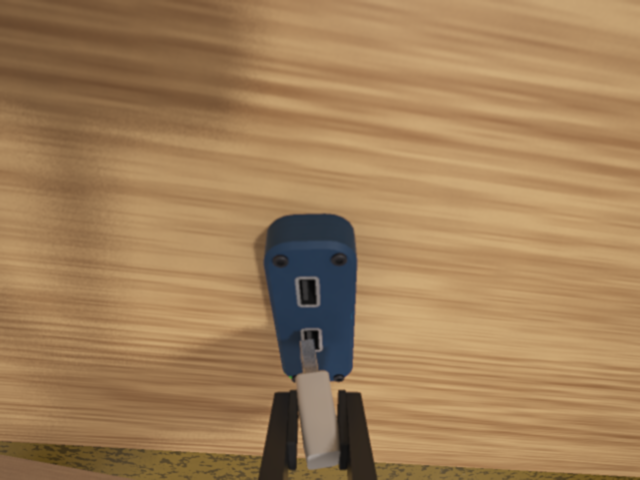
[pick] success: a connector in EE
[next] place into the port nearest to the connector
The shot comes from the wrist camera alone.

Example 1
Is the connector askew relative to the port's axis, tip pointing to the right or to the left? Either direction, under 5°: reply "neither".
Left

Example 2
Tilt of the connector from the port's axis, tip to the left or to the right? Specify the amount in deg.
Left, 8.5°

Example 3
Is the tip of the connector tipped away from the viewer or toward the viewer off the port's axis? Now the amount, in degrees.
Toward, 2.5°

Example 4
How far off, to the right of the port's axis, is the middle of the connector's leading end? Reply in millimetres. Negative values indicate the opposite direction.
-1.8

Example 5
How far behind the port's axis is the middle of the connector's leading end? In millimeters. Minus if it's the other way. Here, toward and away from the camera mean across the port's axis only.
-3.0

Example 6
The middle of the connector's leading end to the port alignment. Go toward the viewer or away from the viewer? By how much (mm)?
Away, 3.0 mm
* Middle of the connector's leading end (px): x=306, y=348
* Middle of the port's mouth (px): x=311, y=340
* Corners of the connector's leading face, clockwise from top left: x=299, y=340, x=313, y=338, x=313, y=356, x=300, y=358
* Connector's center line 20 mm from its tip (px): x=315, y=406
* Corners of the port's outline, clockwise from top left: x=303, y=330, x=318, y=329, x=319, y=349, x=305, y=350
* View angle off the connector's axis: 61.2°
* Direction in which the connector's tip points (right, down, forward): [-0.15, -0.72, 0.67]
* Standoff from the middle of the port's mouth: 5.2 mm
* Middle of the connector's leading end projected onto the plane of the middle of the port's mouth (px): x=306, y=335
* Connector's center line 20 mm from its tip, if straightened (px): x=305, y=406
